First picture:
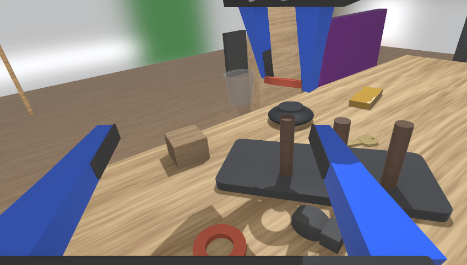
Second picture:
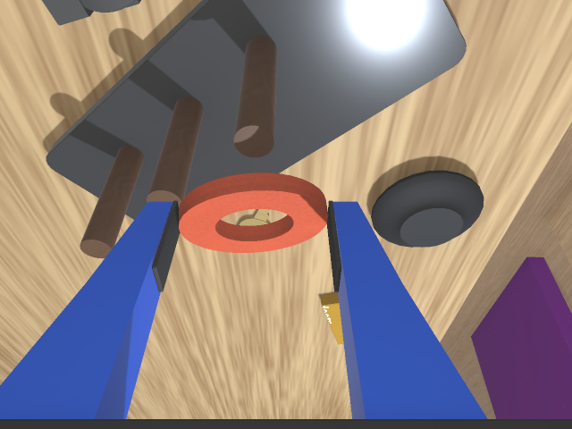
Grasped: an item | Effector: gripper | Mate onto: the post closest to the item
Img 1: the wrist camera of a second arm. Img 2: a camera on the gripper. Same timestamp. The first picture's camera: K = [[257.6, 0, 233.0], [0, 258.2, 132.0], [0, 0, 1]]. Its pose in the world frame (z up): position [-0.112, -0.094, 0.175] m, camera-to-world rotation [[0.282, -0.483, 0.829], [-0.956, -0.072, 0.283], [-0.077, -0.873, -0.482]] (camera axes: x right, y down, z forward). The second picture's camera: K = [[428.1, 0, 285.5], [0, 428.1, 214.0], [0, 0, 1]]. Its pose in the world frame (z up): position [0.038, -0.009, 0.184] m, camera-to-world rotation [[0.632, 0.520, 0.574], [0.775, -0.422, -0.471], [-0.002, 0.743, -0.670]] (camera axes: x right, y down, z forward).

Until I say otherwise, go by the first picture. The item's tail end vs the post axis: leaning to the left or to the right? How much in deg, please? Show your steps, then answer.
Leading end at (288, 85)
10 mm back along its center line: (290, 73)
If it were straight, that would be at (288, 73)
The difference has a component of 1.6 px to the right
At about 1.23 px/mm, that's 1.6 / 1.23 = 1.3 mm
Its tail end leans asin(1.3 / 10) = 7° that way, so its leading end points to the left
=> Right, 7°
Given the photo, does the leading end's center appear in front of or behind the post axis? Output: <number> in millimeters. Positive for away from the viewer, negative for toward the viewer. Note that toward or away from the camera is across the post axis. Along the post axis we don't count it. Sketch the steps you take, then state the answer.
The first picture: leading end at (288, 85), post at (287, 117)
The second picture: leading end at (253, 209), post at (253, 142)
Let g be the gap along the axis, d the offset away from the first picture's camera, and s the offset to the right in the first picture
s ≈ -0.2 mm
In the first picture it looks 27.1 mm out along the axis: 0.9 g + 0.44 d = 27.1
In the second picture it looks 1.5 mm across the axis (right is positive): 0.78 d - 0.62 s = 1.5
Solving: g = 29.2 mm, d = 1.8 mm
=> +1.8
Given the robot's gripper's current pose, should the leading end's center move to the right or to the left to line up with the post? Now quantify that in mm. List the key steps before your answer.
Leading end at (288, 85), post at (287, 117)
Gap along the axis ≈ 29.2 mm
Pushed straight on, it lands at (287, 116)
Its miss has a component of 0.2 px to the left
Scale that way ≈ 1.14 px/mm
Offset = 0.2 / 1.14 = 0.2 mm
=> Right, 0.2 mm
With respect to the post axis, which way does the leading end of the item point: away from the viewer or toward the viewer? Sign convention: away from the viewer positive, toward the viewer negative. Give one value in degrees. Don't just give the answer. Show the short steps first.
If it were straight, the item would be seen about 71° from end-on
It's seen about 87° from end-on
Its tail end leans 87 - 71 = 16° away from the viewer, so its leading end points toward the viewer
=> -16
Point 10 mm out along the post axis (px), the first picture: (287, 107)
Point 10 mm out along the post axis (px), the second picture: (252, 162)
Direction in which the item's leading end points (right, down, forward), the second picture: [-0.10, -0.90, 0.43]
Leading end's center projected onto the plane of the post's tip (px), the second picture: (258, 144)
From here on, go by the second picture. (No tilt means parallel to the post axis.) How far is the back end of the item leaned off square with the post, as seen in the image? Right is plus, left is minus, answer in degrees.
7°
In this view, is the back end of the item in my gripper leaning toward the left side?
No
